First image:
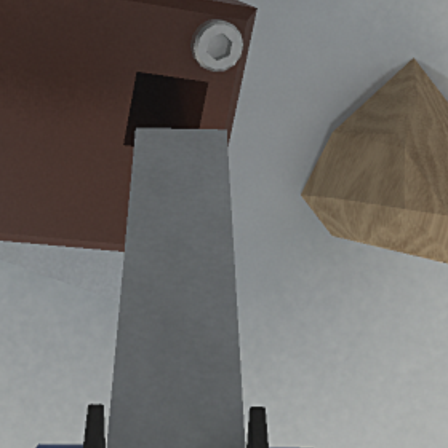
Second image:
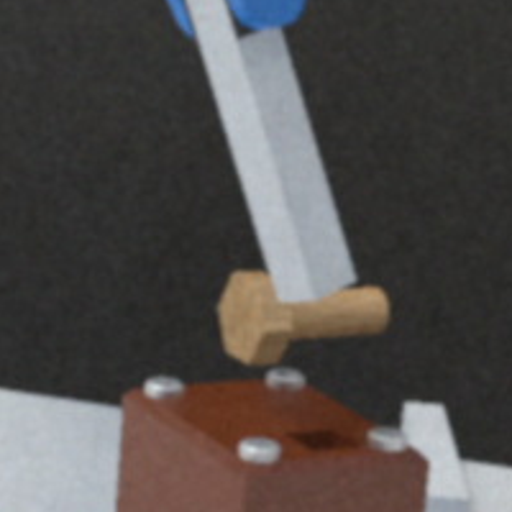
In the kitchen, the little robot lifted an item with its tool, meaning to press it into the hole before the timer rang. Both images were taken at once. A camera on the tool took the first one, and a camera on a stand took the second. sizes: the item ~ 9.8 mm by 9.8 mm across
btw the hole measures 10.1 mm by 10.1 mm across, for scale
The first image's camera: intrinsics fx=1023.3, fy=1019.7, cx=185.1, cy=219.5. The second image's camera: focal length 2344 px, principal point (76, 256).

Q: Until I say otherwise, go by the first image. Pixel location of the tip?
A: (180, 167)
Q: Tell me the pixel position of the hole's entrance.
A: (166, 113)
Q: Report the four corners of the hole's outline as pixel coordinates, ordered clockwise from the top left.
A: (136, 71), (208, 82), (194, 154), (123, 145)
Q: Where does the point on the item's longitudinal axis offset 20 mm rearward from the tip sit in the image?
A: (178, 277)
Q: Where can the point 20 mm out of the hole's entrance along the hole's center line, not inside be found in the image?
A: (209, 152)
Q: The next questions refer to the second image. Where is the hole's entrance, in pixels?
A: (322, 440)
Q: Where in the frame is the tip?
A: (317, 291)
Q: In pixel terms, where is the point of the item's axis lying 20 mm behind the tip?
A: (284, 182)
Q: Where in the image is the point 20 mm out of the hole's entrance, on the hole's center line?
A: (332, 329)
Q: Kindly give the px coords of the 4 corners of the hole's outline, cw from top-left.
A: (283, 433), (333, 429), (362, 446), (312, 451)
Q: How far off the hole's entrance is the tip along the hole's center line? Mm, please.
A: 25.5 mm
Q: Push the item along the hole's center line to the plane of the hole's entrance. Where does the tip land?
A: (304, 431)
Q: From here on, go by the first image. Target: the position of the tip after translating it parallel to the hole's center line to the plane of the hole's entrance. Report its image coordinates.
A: (130, 114)
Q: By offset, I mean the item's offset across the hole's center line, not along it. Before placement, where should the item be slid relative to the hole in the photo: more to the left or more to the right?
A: It should be slid more to the right.
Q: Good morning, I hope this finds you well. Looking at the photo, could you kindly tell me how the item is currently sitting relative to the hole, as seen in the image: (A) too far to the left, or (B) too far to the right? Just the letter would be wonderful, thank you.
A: A
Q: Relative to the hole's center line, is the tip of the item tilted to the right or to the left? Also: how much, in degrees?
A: Right, 15°
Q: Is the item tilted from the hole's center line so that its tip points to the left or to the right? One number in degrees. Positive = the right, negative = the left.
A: 15
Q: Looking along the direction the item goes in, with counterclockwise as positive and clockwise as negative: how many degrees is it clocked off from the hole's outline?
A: 12°
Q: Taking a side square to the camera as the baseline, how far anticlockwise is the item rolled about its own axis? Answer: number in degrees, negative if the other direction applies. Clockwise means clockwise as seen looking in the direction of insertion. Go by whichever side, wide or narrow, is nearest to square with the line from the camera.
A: 0
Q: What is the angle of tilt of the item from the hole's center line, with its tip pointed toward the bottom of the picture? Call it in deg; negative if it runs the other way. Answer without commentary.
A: -15
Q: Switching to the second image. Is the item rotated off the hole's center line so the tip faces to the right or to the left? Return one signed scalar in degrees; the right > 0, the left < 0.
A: 21
